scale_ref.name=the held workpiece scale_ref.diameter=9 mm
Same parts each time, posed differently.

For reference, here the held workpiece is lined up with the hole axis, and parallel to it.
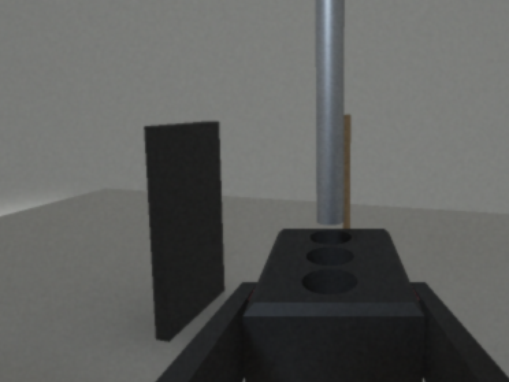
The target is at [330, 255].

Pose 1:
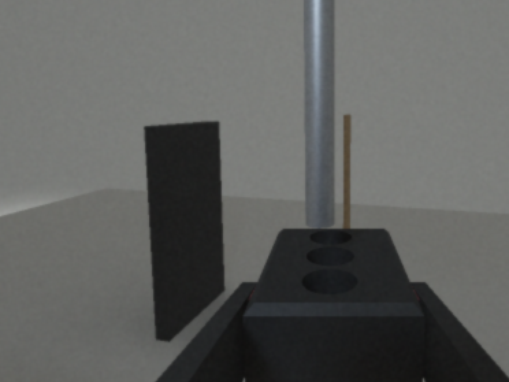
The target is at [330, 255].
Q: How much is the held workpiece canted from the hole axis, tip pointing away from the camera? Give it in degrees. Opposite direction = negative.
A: -0.1
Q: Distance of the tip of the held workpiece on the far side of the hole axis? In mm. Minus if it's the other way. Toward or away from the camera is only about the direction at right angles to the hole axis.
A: -7.3
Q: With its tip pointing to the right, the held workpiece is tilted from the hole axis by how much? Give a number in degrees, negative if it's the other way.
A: 0.0

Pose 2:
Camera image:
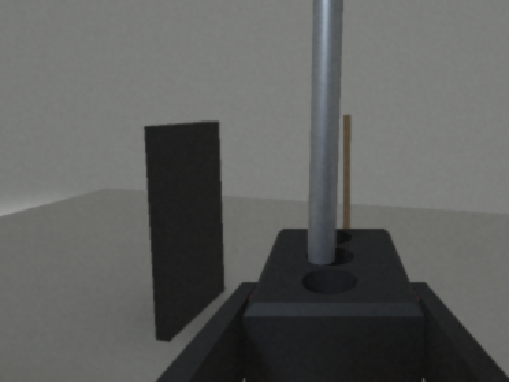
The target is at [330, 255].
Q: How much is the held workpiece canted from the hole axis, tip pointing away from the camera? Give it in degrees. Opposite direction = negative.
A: 1.5
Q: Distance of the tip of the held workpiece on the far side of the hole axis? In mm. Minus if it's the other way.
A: -3.1
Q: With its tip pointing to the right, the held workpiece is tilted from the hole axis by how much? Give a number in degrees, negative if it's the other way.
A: -1.7

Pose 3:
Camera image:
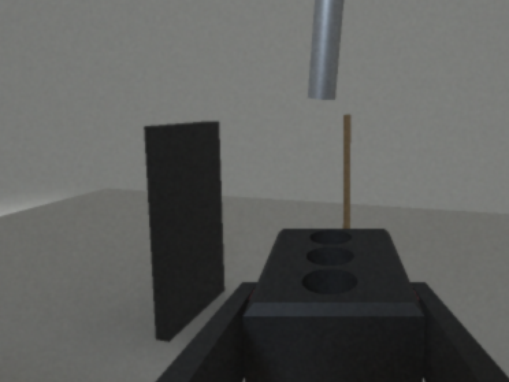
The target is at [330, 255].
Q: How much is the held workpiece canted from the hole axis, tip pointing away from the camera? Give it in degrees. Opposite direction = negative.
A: 3.6
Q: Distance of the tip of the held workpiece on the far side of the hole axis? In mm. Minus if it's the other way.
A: 1.8
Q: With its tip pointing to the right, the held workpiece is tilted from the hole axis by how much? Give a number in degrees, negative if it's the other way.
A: -4.9

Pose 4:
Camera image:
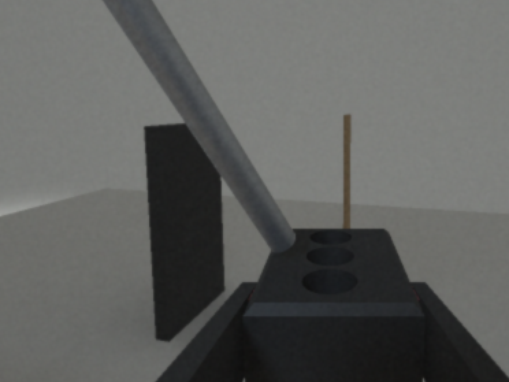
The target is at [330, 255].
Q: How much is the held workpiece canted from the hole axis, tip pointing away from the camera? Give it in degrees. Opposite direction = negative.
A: 24.0
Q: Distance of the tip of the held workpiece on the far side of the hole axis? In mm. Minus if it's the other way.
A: -3.1
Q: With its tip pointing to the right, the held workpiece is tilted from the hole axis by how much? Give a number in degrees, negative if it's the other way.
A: 23.1

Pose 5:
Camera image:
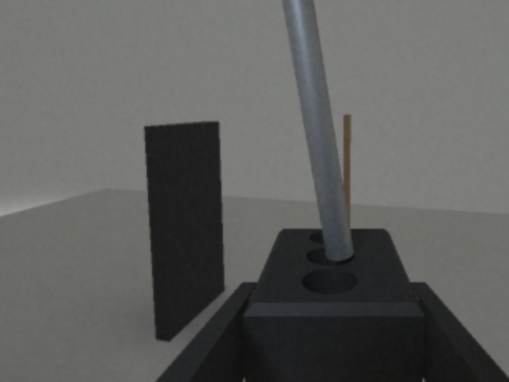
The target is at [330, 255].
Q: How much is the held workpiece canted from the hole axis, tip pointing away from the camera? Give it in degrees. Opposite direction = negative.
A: 4.3
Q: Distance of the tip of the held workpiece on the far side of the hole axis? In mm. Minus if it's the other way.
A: -3.2
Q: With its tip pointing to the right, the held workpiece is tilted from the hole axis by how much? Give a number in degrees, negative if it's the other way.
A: 9.0

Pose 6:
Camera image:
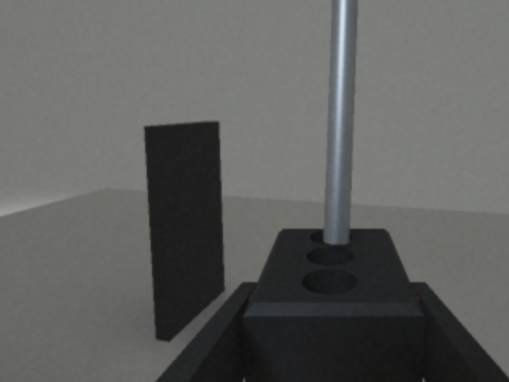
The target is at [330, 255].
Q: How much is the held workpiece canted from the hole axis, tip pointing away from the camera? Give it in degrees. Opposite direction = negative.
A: -7.3
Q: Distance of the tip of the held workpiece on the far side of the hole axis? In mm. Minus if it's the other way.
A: 4.9
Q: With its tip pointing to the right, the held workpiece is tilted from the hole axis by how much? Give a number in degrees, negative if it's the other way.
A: -2.1

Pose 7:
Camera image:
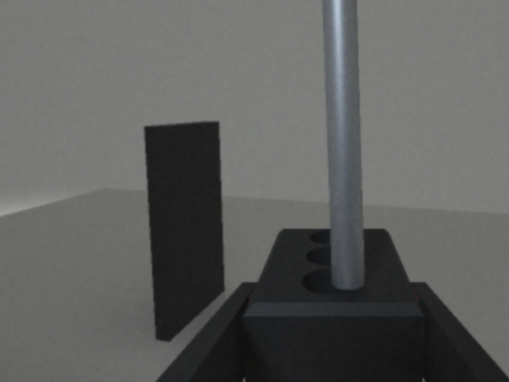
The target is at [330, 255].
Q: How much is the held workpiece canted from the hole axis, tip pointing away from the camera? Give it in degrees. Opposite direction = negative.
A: -1.5
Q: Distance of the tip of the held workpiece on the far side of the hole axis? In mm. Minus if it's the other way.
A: -22.3
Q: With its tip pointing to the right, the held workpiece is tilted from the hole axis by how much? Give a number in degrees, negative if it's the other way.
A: 2.0
